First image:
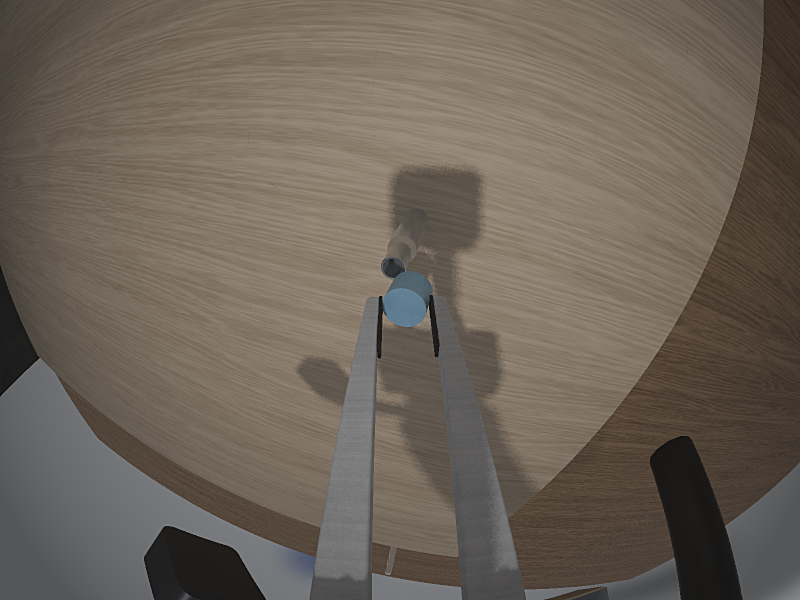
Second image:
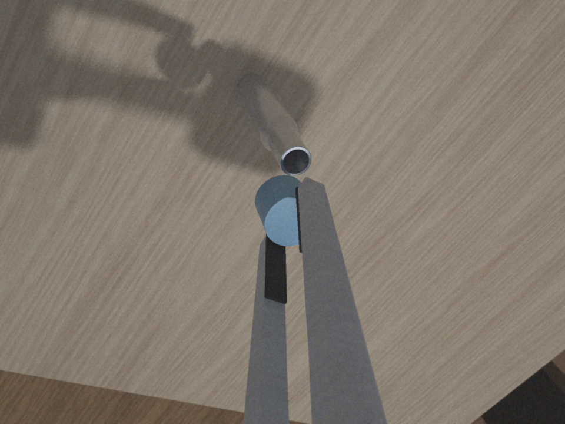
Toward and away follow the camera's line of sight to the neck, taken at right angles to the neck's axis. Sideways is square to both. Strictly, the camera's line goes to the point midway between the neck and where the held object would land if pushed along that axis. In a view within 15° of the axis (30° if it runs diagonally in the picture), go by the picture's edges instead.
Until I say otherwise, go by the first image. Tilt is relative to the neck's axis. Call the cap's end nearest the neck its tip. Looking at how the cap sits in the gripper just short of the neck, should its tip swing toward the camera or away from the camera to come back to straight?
Its tip should swing 3° away from the camera.
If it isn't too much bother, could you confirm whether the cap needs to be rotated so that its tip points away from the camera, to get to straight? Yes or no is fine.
Yes
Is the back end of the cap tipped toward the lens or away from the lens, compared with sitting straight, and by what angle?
Away from the lens, 3°
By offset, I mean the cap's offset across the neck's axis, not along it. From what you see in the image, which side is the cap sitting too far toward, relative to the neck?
The right
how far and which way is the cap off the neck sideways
11.3 mm right
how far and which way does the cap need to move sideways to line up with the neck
11.3 mm left
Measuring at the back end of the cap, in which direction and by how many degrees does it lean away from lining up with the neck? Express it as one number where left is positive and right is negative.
+3°
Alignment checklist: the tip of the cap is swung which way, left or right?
right
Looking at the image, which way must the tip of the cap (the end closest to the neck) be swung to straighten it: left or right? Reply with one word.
left
